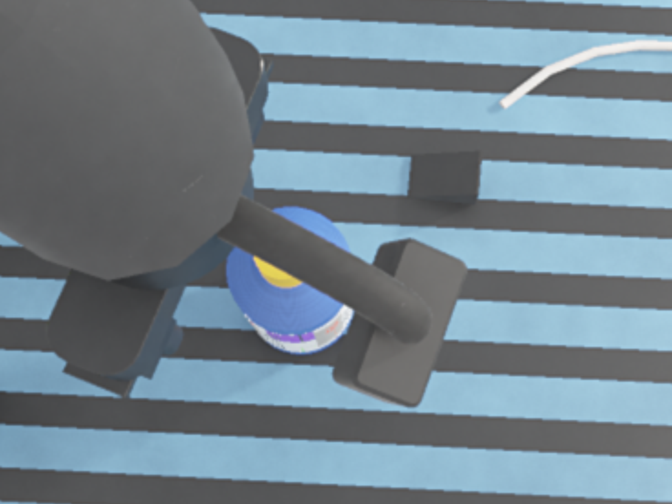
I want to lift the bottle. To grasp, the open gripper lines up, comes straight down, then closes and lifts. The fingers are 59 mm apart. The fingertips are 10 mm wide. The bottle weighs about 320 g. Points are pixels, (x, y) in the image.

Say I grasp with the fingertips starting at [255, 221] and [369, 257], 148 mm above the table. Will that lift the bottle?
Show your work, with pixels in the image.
Way in: clear.
The fingers overlap it by 25 mm from their tips.
They meet a corner or a slope.
That's too steep for friction to hold.
Answer: No.
